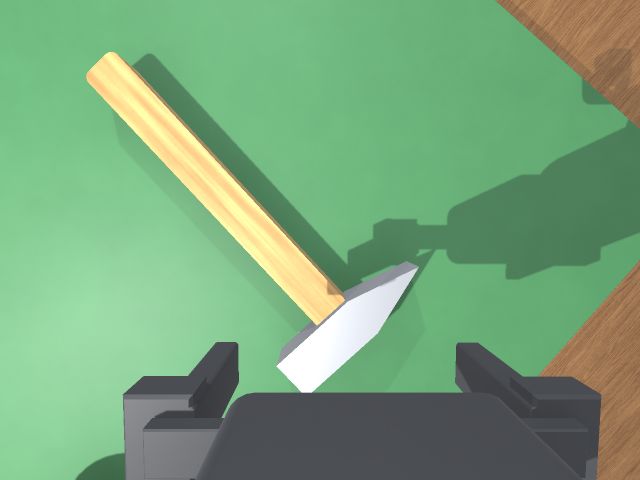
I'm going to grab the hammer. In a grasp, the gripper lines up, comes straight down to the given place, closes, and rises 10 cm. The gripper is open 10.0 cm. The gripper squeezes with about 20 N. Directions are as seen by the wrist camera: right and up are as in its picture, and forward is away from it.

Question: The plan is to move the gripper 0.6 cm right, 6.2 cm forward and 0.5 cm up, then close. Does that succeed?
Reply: No

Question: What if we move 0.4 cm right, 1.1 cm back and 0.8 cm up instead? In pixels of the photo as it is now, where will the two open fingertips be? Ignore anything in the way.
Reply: (242, 353) and (477, 354)

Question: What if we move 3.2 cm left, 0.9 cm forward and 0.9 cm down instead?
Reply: (177, 374) and (382, 375)

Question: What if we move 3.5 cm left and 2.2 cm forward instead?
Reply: (184, 346) and (372, 347)

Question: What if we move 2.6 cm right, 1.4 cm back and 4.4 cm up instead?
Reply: (291, 271) and (530, 271)

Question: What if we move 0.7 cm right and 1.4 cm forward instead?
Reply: (260, 352) and (457, 352)

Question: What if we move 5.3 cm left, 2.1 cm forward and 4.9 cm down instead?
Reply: (148, 441) and (338, 441)

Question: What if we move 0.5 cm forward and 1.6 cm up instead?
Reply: (241, 325) and (450, 325)

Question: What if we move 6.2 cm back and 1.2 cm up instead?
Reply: (177, 411) and (556, 411)
